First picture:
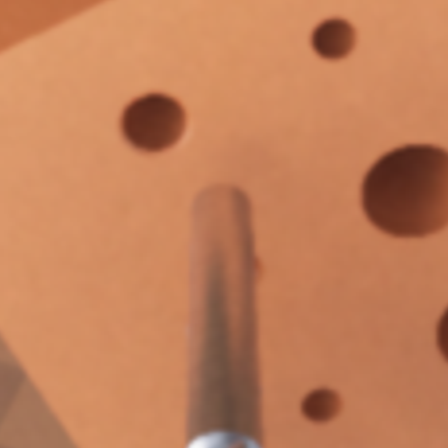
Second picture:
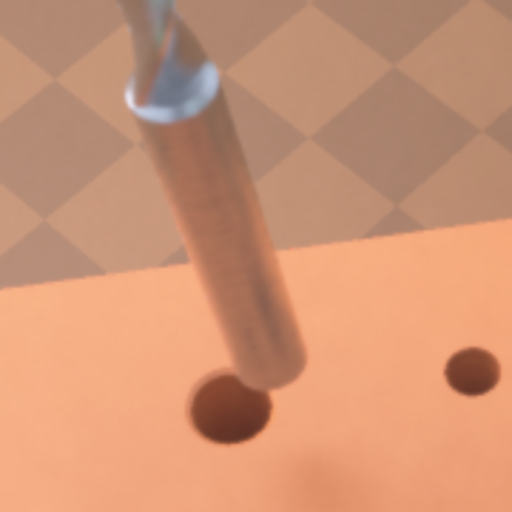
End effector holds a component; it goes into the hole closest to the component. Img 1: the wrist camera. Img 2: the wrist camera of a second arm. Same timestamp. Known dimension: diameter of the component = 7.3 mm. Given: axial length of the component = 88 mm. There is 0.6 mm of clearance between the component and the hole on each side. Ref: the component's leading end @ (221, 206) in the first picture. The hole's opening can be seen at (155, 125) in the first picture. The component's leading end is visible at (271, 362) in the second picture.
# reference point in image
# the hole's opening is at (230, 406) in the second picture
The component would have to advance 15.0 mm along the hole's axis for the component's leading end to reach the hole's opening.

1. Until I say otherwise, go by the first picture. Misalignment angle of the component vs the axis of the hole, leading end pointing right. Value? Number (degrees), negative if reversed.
5
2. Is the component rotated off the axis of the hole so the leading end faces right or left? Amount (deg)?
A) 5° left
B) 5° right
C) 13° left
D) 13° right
B
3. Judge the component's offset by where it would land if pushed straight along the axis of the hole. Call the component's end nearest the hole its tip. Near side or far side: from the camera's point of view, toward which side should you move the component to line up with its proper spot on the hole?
Near side
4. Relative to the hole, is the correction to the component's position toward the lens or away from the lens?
Toward the lens
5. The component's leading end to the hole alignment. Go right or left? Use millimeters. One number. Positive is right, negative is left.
-7.1
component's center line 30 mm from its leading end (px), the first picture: (224, 391)
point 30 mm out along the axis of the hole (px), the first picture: (166, 277)
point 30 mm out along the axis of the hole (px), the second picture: (182, 235)
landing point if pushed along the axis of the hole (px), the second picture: (289, 439)
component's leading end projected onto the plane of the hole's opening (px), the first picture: (211, 136)
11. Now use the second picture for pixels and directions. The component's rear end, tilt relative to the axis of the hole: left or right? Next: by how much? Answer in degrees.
left, 4°
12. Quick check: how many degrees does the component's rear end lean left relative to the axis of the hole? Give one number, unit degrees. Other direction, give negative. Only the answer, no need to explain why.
4
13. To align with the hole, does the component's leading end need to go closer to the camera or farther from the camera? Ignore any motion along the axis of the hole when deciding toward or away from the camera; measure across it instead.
farther
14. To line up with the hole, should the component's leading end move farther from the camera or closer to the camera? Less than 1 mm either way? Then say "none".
farther
